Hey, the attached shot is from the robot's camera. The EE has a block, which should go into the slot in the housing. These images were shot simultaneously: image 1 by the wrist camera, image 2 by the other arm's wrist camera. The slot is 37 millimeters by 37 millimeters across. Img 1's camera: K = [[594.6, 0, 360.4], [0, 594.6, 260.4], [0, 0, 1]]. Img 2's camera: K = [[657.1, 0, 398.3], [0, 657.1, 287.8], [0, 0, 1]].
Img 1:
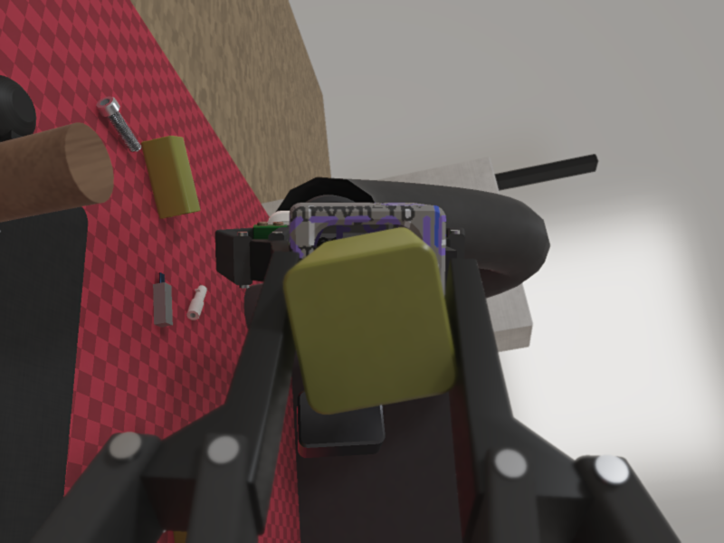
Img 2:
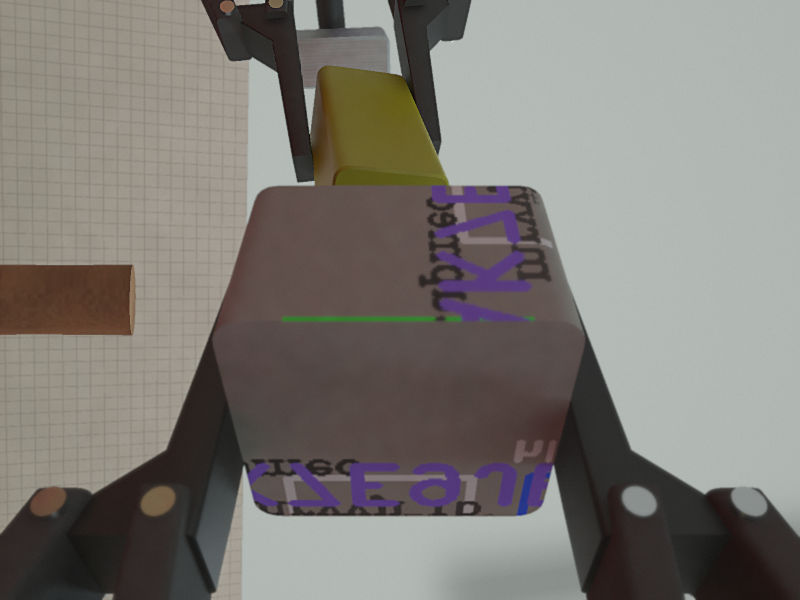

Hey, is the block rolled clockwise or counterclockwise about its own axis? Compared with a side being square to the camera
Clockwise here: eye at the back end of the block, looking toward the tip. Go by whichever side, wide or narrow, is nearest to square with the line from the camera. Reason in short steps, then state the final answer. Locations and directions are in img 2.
Across its tip, its midline runs from (330, 217) to (437, 226)
Square to the camera, that would run from (331, 235) to (438, 208)
So it's rolled about 22° counterclockwise
Answer: Counterclockwise
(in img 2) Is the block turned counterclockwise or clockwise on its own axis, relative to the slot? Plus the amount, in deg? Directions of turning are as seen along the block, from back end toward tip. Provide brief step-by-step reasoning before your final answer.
Across its tip, its midline runs from (330, 217) to (437, 226)
Matched to the slot, that would run from (330, 226) to (438, 217)
So it's rolled about 11° counterclockwise
Answer: 11 degrees counterclockwise
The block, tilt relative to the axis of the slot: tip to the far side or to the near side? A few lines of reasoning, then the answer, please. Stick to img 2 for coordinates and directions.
Tip at (384, 222)
50 mm back along its center line: (362, 135)
If it were straight, that would be at (387, 130)
The difference has a component of 4.5 px to the far side
At about 2.91 px/mm, that's 4.5 / 2.91 = 1.5 mm
Its back end leans asin(1.5 / 50) = 2° that way, so its tip points to the near side
Answer: Near side
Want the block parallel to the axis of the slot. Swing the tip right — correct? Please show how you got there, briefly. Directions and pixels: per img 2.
Tip at (384, 222)
50 mm back along its center line: (362, 135)
If it were straight, that would be at (387, 130)
The difference has a component of 24.5 px left
At about 3.18 px/mm, that's 24.5 / 3.18 = 7.7 mm
Its back end leans asin(7.7 / 50) = 9° that way, so its tip points right
Answer: No
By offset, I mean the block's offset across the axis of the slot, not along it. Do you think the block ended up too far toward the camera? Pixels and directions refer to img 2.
No
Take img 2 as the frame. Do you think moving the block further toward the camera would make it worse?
No
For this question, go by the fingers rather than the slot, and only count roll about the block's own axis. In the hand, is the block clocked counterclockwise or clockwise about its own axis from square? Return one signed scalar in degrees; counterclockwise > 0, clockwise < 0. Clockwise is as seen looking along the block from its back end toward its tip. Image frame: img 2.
13
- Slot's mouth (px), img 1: (366, 277)
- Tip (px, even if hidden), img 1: (372, 282)
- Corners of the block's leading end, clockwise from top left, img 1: (318, 245), (410, 227), (427, 318), (336, 335)
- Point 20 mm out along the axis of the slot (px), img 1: (375, 286)
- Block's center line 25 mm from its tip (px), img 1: (372, 295)
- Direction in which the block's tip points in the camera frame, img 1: [0.03, -0.10, 0.99]
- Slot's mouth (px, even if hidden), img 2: (393, 291)
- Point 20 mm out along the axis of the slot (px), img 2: (393, 236)
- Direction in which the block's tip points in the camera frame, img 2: [0.15, 0.62, -0.77]
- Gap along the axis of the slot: 30.9 mm
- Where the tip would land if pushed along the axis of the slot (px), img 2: (382, 302)
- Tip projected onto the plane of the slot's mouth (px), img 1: (360, 268)
